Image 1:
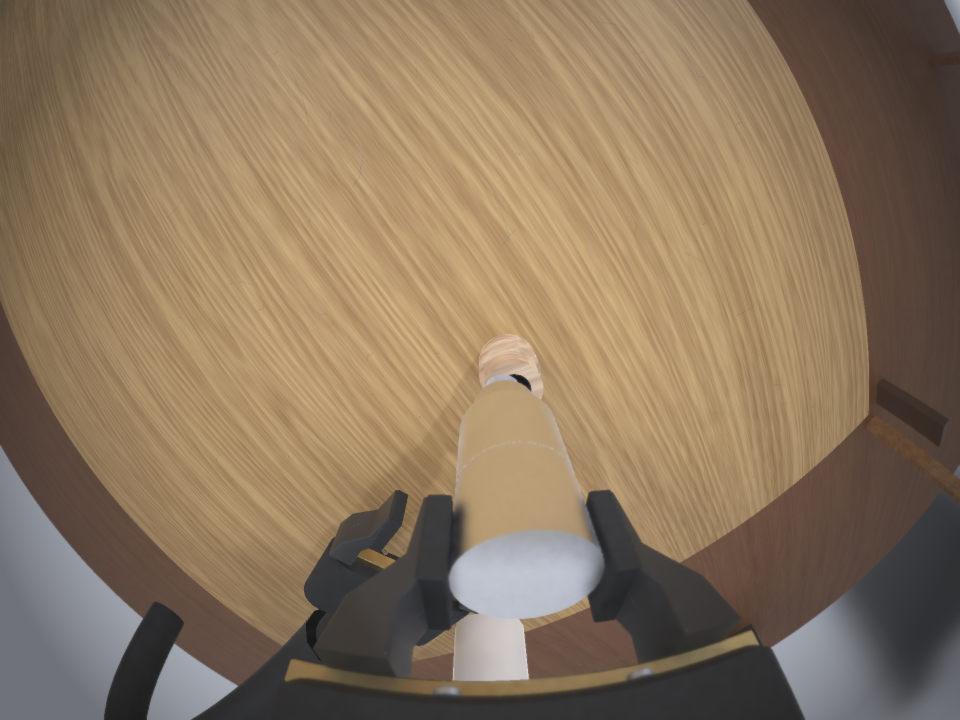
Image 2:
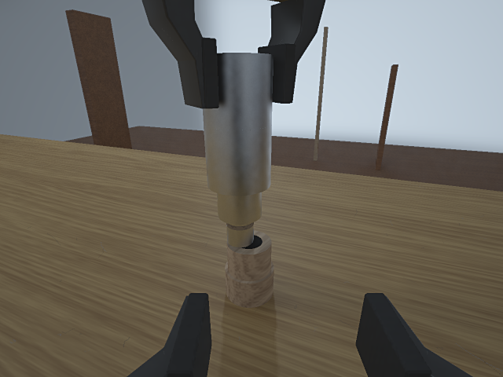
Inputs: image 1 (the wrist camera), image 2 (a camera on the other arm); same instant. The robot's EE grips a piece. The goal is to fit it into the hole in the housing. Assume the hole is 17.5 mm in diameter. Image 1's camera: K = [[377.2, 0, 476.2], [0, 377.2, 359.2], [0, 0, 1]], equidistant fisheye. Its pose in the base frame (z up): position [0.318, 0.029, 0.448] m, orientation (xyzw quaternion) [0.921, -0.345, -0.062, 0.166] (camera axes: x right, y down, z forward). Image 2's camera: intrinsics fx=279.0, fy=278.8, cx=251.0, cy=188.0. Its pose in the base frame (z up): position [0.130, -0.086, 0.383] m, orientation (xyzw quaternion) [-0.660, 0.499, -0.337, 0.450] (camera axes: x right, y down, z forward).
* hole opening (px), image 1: (513, 390)
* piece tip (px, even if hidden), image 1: (501, 390)
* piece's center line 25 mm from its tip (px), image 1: (505, 415)
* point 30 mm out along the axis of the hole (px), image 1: (520, 421)
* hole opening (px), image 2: (249, 241)
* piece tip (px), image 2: (240, 240)
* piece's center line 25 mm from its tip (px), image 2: (239, 205)
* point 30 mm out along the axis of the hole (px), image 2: (248, 199)
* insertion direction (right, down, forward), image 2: [0.00, 0.93, 0.37]
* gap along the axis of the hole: 2 mm
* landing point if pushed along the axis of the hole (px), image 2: (240, 243)
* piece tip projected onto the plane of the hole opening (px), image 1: (501, 388)

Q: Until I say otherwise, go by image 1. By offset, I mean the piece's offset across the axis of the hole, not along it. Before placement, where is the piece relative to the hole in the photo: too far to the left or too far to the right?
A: It's too far to the left.

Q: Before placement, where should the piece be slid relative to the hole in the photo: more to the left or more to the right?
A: It should be slid more to the right.

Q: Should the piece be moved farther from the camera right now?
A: Yes

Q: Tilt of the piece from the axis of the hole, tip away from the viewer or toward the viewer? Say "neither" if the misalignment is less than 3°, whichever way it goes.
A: neither
